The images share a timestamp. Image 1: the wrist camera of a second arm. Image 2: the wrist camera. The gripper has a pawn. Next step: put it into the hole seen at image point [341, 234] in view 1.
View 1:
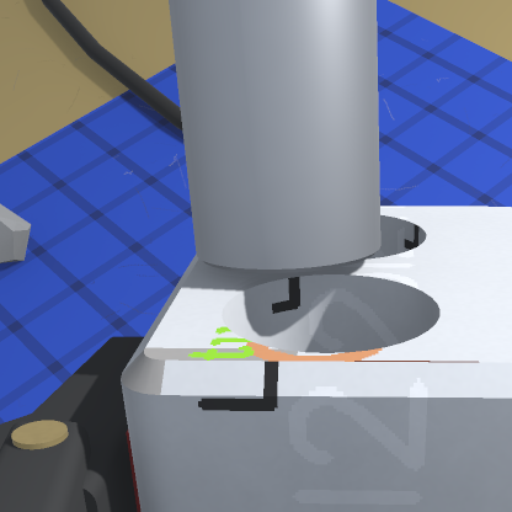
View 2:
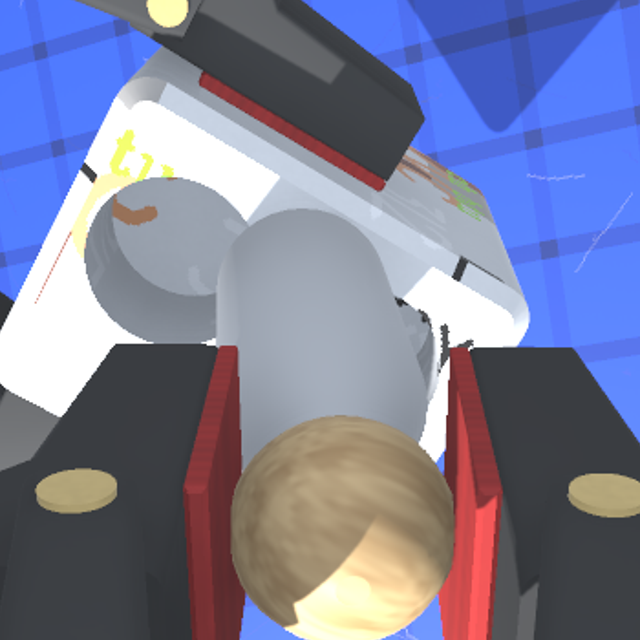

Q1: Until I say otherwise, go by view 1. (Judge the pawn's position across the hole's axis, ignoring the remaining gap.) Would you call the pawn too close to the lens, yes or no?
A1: Yes
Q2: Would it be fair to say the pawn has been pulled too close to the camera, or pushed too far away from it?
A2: pulled
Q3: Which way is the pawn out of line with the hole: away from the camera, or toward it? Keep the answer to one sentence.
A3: It is out of line toward the camera.
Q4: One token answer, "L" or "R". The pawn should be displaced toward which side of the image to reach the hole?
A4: R
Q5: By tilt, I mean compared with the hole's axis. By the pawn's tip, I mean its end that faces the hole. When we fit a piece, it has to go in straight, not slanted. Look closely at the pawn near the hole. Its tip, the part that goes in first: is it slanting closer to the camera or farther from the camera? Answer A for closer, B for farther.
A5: A
